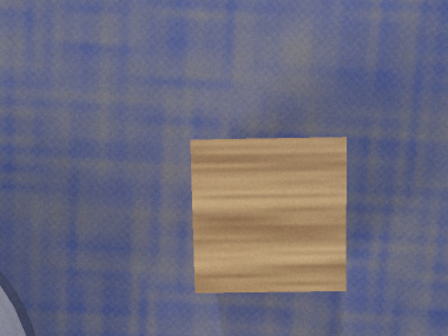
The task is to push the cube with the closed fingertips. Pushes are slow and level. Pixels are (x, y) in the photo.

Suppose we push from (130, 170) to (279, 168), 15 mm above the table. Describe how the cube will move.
It slides, and turns clockwise by about 40° (seen from above).
